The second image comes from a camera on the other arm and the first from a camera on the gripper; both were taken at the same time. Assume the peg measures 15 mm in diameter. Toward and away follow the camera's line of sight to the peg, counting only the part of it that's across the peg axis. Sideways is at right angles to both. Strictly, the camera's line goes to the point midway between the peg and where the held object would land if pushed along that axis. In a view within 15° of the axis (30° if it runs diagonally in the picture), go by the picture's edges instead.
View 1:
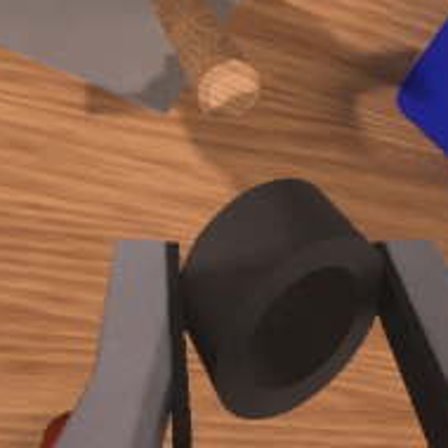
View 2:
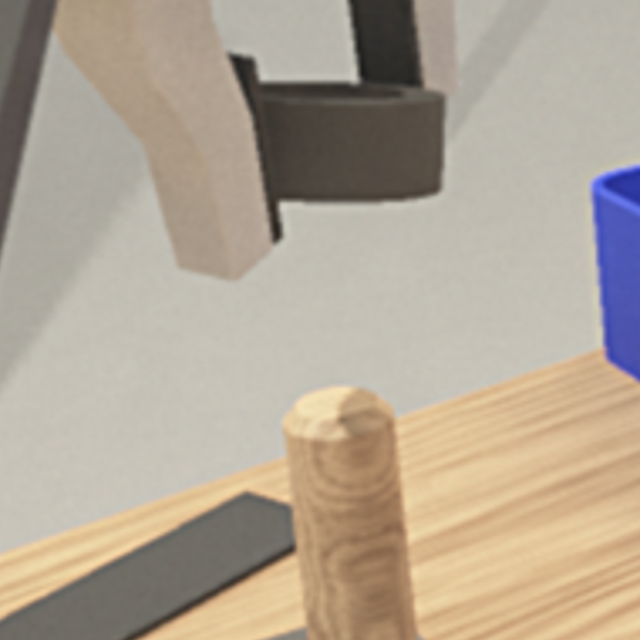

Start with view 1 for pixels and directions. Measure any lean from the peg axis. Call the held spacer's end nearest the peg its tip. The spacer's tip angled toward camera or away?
toward
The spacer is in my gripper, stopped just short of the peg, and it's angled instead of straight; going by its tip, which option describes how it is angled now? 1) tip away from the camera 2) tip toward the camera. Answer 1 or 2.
2
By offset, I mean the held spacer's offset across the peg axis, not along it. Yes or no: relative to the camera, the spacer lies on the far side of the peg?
Yes
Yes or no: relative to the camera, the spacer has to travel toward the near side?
Yes
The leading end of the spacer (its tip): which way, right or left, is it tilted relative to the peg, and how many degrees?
Left, 10°
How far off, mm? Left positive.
10.1 mm
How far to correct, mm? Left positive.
-10.1 mm
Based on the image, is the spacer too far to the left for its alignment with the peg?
Yes
